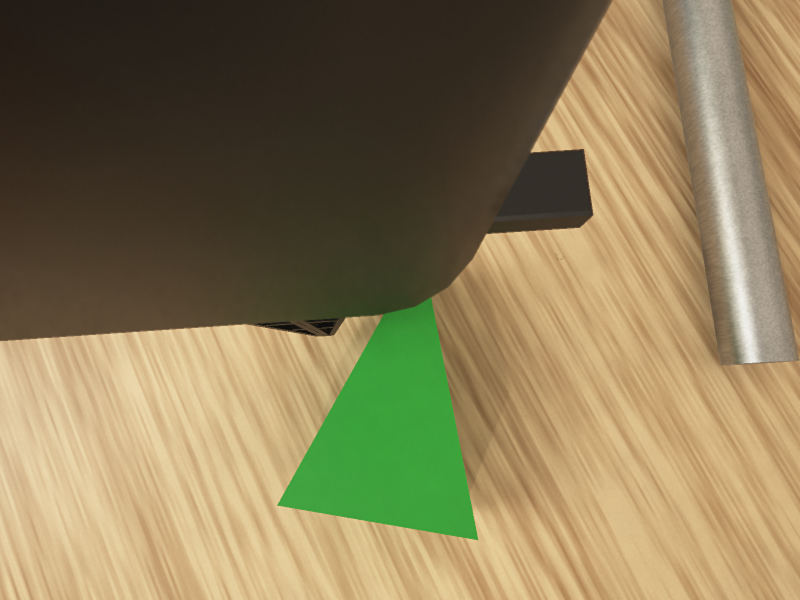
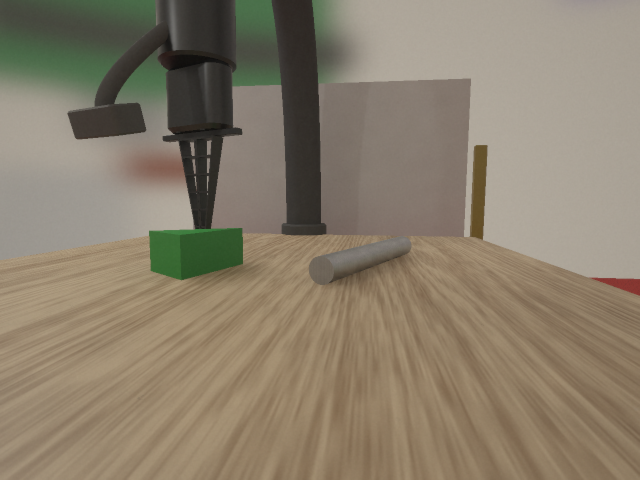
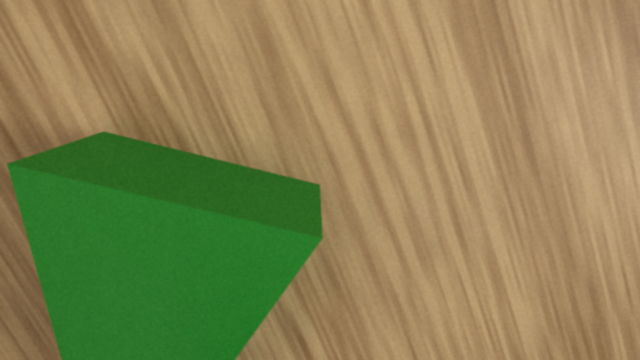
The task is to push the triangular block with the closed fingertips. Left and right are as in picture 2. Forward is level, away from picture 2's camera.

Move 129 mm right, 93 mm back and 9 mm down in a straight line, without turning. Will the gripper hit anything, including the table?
Yes.
